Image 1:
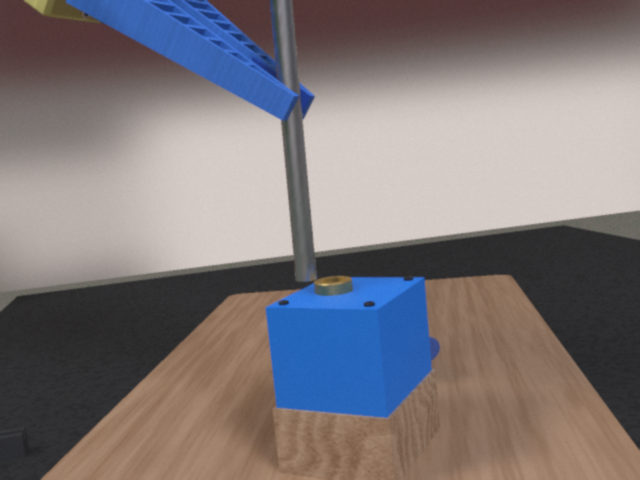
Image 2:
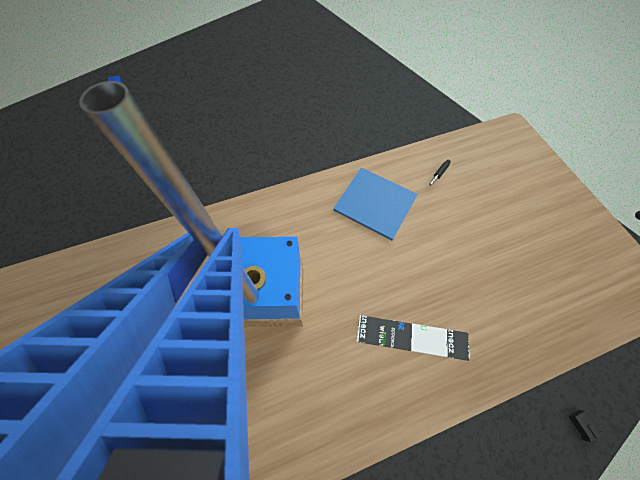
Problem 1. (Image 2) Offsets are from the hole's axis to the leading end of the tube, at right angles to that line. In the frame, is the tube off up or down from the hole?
down
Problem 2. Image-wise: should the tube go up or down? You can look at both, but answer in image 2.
Up
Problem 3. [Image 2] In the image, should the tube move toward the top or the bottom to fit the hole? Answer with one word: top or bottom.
top
